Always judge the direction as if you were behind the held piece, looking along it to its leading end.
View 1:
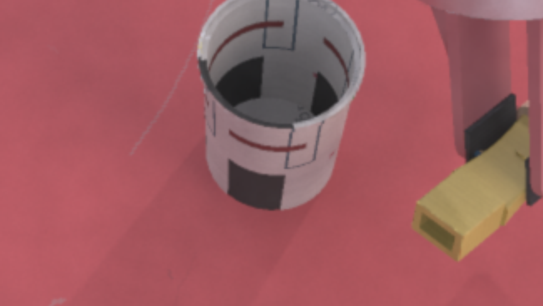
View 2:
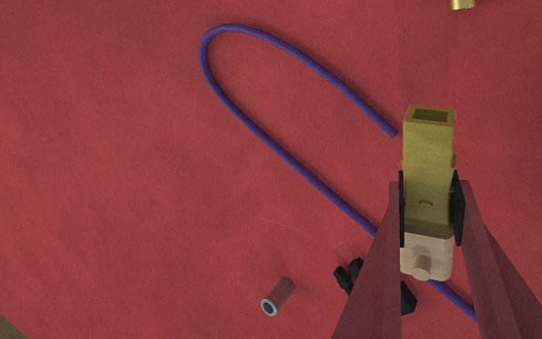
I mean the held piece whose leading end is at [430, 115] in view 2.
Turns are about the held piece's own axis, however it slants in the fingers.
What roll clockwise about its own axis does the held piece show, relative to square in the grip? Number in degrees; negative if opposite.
-13
